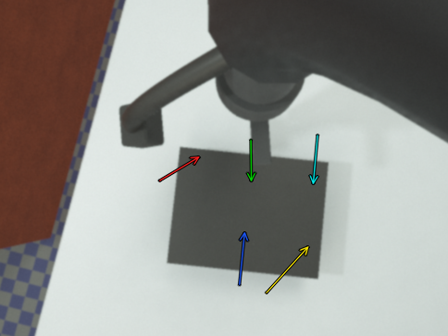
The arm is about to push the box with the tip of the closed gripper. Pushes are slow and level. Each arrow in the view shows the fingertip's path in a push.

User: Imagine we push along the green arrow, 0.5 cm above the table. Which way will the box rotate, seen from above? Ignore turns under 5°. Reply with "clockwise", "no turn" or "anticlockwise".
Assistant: no turn
